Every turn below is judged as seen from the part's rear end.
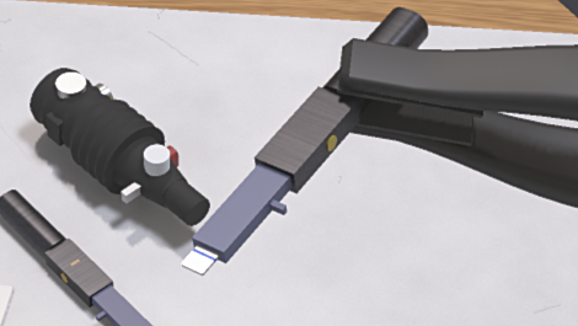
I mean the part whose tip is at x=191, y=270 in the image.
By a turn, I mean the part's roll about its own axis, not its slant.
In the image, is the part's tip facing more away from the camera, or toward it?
toward
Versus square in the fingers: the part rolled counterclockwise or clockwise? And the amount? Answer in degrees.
clockwise, 17°
